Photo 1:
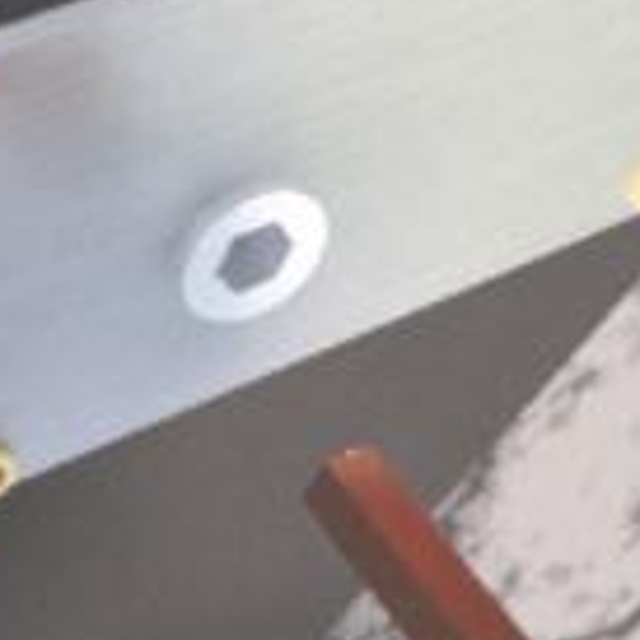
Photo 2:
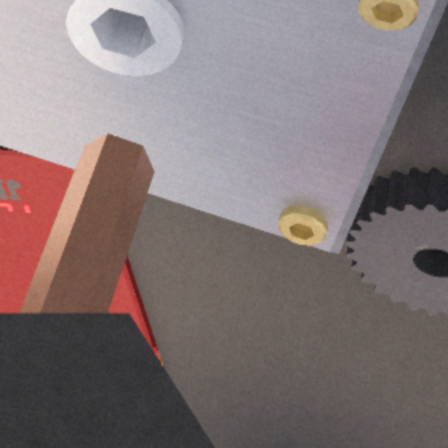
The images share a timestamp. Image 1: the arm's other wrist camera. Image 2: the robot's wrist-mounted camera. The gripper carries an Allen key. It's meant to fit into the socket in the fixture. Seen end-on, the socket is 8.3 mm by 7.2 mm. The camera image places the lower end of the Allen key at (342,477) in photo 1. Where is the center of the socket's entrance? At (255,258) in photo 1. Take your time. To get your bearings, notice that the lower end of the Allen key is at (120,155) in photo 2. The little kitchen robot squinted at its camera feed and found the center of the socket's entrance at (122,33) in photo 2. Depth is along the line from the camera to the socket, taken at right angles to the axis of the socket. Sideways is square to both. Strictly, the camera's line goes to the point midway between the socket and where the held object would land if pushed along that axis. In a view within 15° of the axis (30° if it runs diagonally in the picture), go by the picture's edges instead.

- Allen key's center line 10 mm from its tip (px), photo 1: (413,568)
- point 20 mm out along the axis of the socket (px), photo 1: (380,412)
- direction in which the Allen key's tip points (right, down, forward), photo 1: [-0.46, -0.57, 0.68]
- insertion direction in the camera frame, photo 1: [-0.46, -0.58, 0.67]
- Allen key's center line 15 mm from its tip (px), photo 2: (82,260)
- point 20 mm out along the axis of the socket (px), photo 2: (79,143)
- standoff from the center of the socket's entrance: 22.3 mm
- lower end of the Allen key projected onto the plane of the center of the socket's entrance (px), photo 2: (165,28)
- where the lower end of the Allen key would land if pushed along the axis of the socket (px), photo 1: (207,299)

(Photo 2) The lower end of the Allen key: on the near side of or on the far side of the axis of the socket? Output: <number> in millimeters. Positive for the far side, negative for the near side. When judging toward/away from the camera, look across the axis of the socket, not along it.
-3.1

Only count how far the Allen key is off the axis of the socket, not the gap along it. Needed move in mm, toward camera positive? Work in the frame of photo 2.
-3.1 mm

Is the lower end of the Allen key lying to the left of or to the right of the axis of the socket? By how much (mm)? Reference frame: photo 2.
right, 4.6 mm

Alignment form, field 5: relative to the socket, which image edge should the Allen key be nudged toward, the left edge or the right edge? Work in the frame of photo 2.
Left edge

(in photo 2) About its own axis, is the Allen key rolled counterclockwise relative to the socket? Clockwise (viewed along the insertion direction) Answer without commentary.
no

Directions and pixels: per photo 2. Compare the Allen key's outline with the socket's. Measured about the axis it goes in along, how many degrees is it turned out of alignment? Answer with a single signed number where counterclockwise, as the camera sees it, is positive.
-3 degrees
